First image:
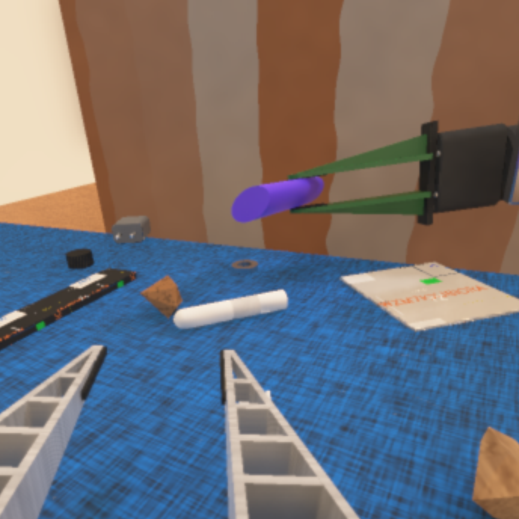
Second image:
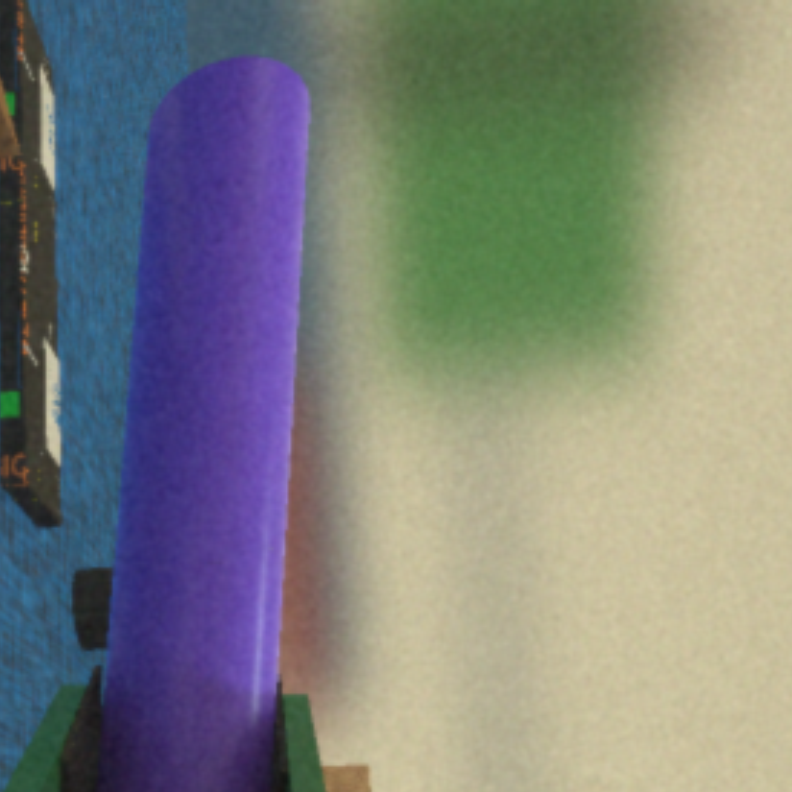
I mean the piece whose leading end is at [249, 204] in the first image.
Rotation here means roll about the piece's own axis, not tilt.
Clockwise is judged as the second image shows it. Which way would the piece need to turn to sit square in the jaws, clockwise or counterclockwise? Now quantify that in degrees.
26 deg counterclockwise
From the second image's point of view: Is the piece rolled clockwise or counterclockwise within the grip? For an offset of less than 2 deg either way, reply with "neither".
Clockwise
